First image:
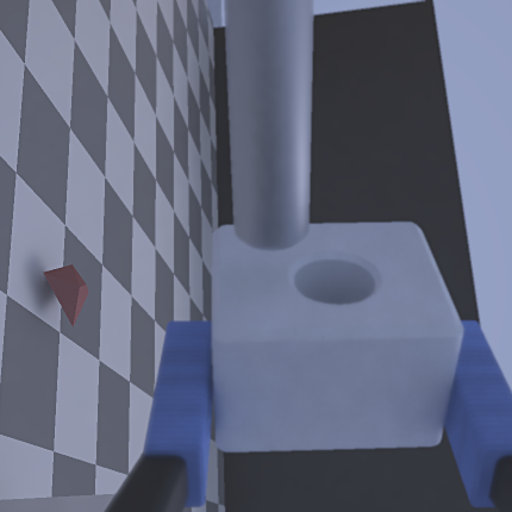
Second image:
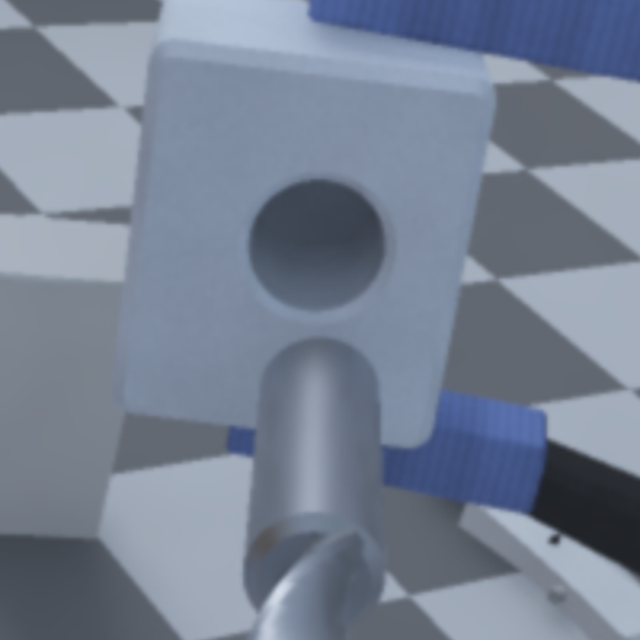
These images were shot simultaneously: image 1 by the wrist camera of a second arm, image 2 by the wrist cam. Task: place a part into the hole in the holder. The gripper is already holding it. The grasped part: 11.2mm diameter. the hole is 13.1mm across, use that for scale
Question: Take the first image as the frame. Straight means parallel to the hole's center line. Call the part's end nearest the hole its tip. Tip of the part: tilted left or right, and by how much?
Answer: Right by 2°
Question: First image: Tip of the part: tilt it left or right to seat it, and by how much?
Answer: Left by 2°
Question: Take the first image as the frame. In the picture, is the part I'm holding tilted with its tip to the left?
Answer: No
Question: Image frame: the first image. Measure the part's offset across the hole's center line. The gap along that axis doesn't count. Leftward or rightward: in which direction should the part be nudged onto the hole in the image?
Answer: Rightward
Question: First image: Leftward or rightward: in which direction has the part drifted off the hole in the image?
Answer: Leftward
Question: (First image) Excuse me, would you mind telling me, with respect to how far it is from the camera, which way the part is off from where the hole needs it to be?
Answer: Too near the camera
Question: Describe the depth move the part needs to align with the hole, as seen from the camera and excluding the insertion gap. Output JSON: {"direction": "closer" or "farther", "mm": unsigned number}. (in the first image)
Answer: {"direction": "farther", "mm": 3}
